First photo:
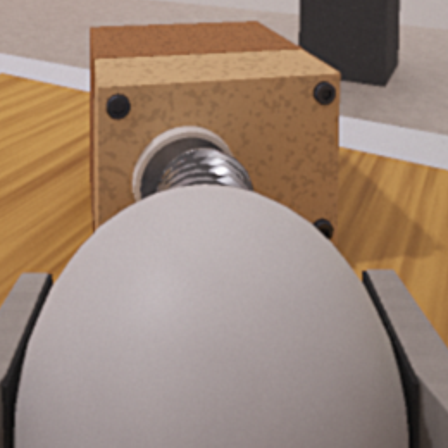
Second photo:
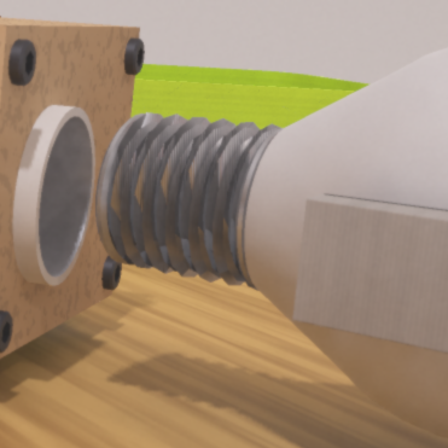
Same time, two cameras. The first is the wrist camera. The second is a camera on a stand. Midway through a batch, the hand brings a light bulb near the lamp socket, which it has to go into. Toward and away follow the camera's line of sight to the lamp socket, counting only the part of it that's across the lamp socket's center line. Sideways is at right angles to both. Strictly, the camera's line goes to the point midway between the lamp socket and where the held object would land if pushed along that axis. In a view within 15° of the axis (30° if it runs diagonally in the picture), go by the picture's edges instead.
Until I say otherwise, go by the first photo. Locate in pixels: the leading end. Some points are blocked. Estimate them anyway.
(204, 193)
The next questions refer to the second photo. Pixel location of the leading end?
(131, 188)
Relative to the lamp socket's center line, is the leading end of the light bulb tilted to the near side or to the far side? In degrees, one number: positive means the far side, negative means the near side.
13
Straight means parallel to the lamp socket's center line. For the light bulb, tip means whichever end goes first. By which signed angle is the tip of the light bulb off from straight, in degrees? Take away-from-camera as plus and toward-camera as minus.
+13°
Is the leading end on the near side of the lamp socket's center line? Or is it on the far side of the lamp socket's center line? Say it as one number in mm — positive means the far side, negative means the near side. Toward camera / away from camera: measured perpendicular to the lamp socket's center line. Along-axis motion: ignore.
2.1
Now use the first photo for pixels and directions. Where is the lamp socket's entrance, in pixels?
(187, 184)
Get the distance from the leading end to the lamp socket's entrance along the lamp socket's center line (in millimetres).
10.2
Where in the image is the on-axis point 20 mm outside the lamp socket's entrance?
(204, 224)
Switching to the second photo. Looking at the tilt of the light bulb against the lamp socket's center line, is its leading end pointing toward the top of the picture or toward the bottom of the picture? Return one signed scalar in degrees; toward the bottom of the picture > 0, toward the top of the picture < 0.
-1
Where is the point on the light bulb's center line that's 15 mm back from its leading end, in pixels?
(215, 200)
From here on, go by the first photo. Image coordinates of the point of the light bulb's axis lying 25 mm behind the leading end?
(206, 252)
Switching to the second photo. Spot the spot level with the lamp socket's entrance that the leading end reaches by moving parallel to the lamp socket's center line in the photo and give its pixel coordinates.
(72, 181)
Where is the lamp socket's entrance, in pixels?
(66, 197)
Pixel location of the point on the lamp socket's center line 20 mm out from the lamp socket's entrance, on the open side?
(184, 212)
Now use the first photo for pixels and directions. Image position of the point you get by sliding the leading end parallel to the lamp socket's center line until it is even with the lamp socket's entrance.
(196, 175)
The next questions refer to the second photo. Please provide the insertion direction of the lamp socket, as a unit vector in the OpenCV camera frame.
[-0.90, -0.16, 0.41]
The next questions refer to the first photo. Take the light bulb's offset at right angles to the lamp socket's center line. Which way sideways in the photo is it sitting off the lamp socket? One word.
right
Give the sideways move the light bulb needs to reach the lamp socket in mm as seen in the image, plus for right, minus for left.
-3.2 mm
